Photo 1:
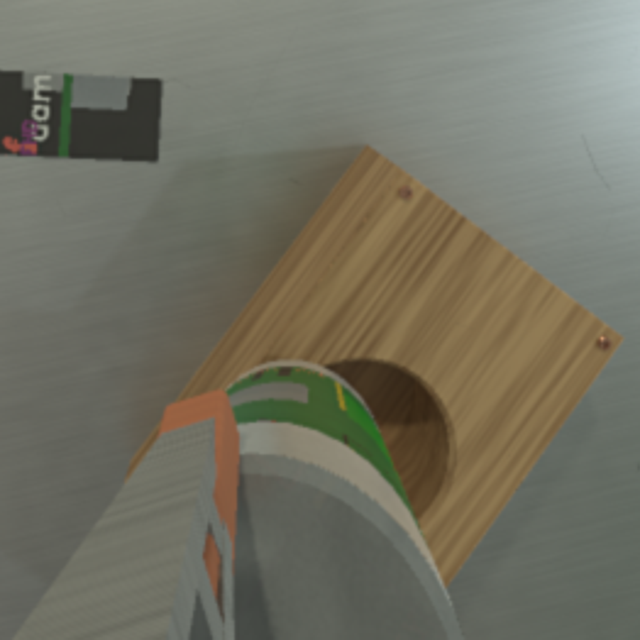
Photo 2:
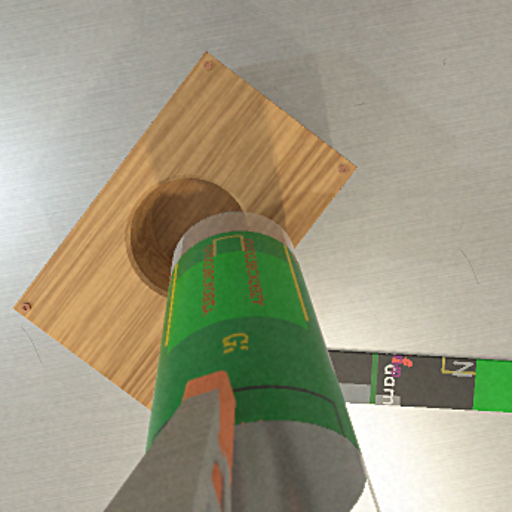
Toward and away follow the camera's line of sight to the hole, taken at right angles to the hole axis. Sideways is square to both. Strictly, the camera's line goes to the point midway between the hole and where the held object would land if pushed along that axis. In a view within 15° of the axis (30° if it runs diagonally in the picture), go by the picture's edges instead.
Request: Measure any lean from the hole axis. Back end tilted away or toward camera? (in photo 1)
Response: toward

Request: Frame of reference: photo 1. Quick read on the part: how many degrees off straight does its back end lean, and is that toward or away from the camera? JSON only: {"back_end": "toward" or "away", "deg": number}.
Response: {"back_end": "toward", "deg": 22}

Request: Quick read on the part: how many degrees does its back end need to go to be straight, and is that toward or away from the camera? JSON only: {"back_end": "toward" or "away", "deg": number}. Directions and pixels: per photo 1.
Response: {"back_end": "away", "deg": 22}

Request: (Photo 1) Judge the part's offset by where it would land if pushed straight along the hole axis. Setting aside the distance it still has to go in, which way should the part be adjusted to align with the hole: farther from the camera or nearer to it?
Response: Farther

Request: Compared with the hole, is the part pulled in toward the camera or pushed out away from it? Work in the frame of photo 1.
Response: Pulled in

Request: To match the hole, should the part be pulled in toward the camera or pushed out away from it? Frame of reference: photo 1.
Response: Pushed out

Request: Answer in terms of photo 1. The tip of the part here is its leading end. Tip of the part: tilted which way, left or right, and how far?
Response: 2° to the right

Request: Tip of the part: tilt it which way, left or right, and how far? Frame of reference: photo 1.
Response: 2° to the left

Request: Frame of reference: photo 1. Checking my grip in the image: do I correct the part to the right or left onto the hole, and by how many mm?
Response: Right, 22.0 mm

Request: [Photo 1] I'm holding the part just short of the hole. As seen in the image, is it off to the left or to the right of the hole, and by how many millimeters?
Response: To the left, 22.0 mm
